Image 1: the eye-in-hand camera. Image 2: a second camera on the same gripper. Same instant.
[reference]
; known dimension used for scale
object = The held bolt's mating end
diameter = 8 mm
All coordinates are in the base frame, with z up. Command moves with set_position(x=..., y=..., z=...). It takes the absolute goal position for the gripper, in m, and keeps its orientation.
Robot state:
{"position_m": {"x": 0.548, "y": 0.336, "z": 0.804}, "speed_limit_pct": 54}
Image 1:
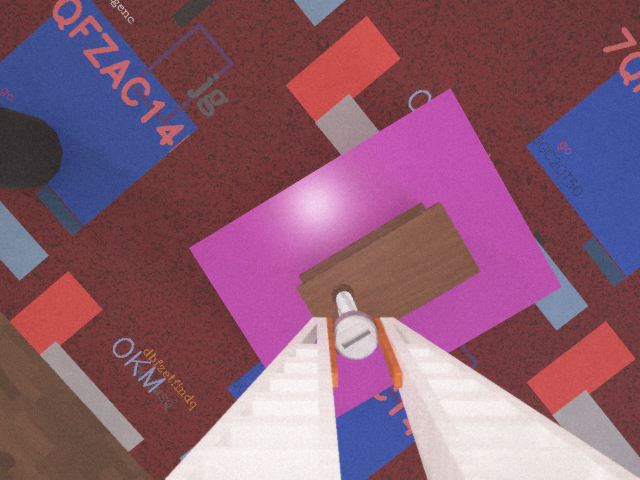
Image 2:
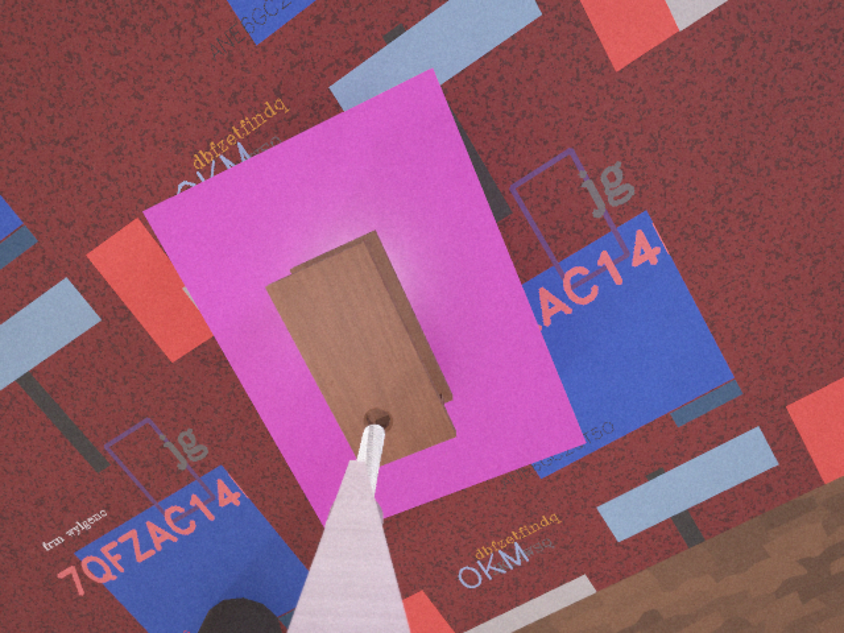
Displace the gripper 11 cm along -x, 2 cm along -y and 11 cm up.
set_position(x=0.438, y=0.316, z=0.914)
